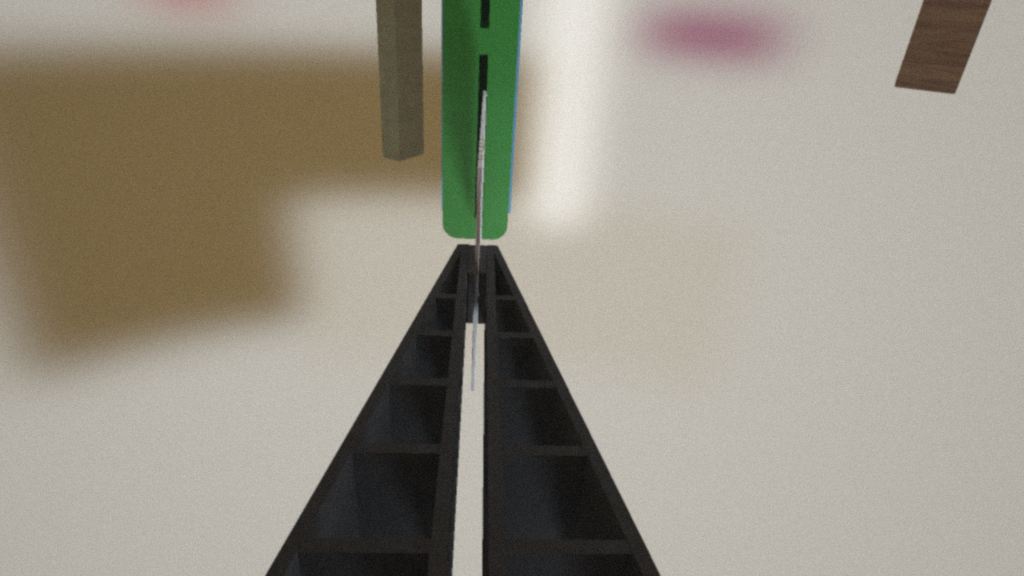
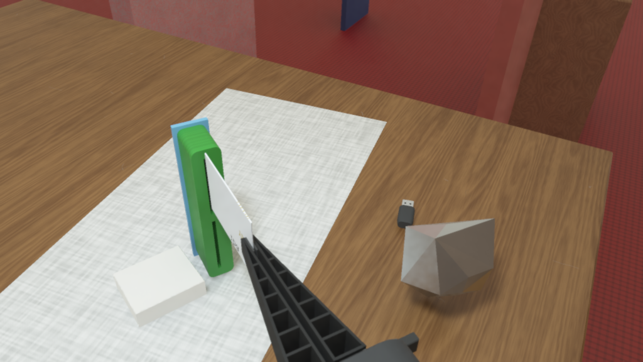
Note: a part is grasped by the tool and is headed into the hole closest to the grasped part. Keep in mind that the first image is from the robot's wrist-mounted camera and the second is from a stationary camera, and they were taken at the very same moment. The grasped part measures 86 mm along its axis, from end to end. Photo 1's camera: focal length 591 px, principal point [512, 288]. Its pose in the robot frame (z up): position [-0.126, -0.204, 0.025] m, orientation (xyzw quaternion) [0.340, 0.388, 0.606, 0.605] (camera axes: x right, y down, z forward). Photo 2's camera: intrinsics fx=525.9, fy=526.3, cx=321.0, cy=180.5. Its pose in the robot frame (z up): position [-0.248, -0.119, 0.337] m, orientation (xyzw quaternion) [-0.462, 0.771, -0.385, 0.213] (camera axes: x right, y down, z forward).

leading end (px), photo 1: [482, 172]
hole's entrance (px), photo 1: [480, 141]
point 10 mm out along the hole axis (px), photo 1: [480, 149]
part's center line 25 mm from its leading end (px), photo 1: [481, 196]
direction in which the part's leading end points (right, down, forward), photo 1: [-0.03, -0.47, 0.88]
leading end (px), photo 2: [208, 181]
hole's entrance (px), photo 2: [209, 187]
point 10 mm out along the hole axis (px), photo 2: [213, 194]
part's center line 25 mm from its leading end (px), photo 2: [220, 200]
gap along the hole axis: 4.4 mm
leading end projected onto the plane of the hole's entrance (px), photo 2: [206, 178]
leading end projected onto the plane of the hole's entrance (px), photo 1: [482, 168]
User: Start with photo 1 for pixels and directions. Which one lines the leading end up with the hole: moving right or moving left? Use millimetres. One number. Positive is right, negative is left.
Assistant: -0.8
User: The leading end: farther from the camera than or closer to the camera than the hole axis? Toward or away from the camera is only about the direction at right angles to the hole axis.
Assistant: farther
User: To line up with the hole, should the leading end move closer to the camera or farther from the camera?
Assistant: closer
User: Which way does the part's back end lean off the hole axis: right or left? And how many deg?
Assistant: 0°
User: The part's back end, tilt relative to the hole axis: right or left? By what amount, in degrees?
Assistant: 0°
